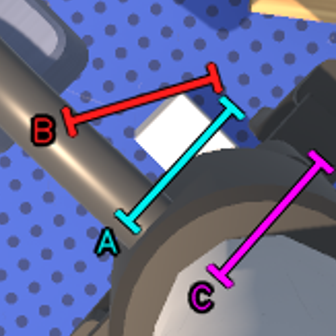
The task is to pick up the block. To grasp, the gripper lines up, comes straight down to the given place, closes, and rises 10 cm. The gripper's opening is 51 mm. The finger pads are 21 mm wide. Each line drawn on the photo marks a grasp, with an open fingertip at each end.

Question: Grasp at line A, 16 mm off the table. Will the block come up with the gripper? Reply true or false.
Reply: true
